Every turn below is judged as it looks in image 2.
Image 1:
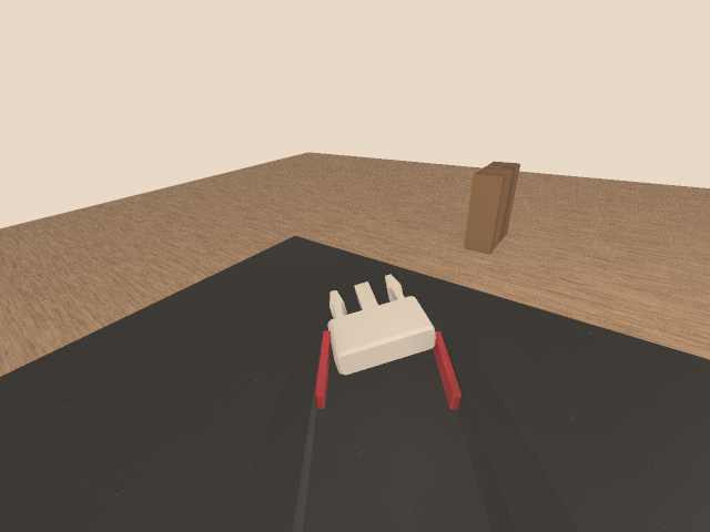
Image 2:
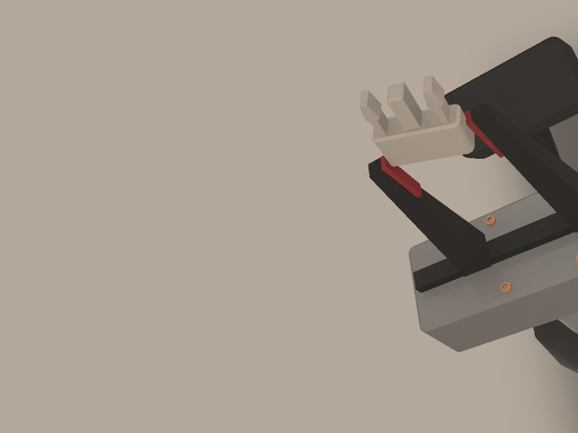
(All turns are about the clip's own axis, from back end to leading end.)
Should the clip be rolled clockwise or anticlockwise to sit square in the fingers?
Anticlockwise
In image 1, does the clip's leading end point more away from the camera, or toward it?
Away
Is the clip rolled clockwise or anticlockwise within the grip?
Clockwise
